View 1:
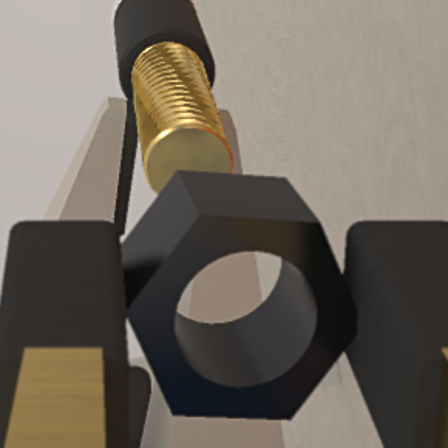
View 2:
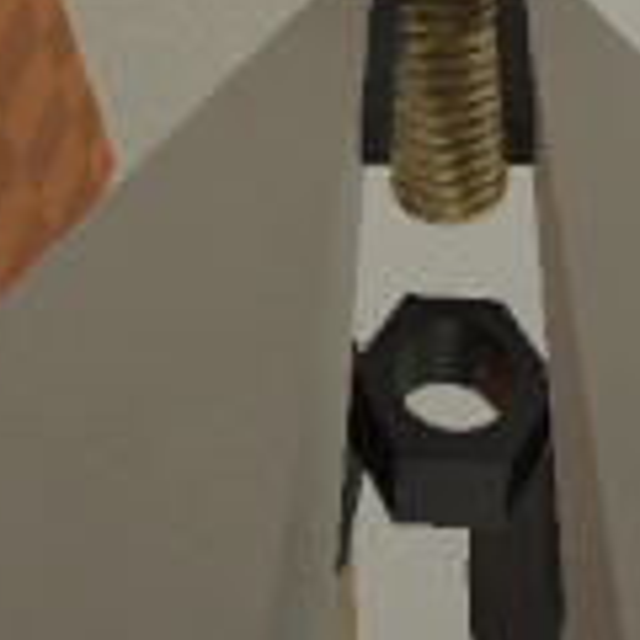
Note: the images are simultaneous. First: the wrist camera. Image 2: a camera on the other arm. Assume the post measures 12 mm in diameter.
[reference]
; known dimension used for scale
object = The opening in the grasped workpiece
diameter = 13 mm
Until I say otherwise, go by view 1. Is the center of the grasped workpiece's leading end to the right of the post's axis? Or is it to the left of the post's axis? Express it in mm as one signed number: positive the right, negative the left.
0.7

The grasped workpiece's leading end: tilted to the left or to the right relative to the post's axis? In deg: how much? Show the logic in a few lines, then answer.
Leading end at (218, 263)
10 mm back along its center line: (245, 318)
If it were straight, that would be at (234, 328)
The difference has a component of 13.1 px to the right
At about 11.14 px/mm, that's 13.1 / 11.14 = 1.2 mm
Its tail end leans asin(1.2 / 10) = 7° that way, so its leading end points to the left
So: Left, 7°

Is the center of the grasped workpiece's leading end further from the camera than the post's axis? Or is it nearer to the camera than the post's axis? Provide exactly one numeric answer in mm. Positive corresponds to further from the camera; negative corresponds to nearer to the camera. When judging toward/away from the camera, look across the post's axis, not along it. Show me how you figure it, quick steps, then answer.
View 1: leading end at (218, 263), post at (188, 166)
View 2: leading end at (454, 371), post at (449, 186)
Let g be the gap along the axis, d the offset away from view 1's camera, and s the offset to the right in view 1
s ≈ 0.7 mm
In view 1 it looks 9.7 mm out along the axis: 0.48 g + 0.88 d - 0.01 s = 9.7
In view 2 it looks 18.0 mm out along the axis: 0.77 g + 0.59 d - 0.22 s = 18.0
Solving: g = 26.0 mm, d = -3.1 mm
So: -3.1
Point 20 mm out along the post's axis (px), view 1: (209, 256)
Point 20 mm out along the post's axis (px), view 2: (451, 350)
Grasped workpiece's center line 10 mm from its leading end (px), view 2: (447, 437)
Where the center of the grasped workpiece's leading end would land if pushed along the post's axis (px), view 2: (452, 166)
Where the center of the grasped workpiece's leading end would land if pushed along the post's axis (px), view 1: (189, 145)

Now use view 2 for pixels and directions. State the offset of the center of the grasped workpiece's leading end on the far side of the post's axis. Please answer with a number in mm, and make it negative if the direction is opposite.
3.0
